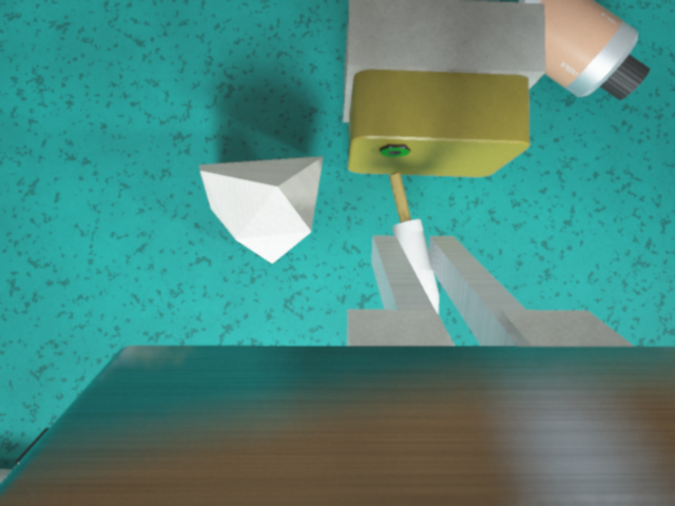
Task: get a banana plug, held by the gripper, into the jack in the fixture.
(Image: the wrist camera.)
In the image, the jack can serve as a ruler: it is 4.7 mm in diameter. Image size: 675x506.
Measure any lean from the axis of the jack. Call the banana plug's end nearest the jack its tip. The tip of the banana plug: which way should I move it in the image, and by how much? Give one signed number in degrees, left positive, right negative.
-14°
